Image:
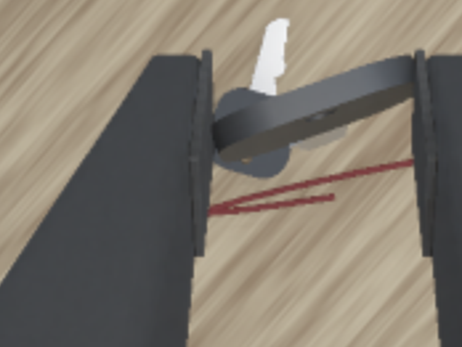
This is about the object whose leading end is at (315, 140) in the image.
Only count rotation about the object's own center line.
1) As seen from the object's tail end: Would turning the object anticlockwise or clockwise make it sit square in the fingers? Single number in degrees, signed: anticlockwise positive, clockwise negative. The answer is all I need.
-20

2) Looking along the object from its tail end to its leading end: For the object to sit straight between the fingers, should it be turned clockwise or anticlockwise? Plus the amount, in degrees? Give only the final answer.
20 deg clockwise

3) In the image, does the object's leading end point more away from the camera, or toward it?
away

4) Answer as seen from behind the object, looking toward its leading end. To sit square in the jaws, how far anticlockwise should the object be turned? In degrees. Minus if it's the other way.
-20
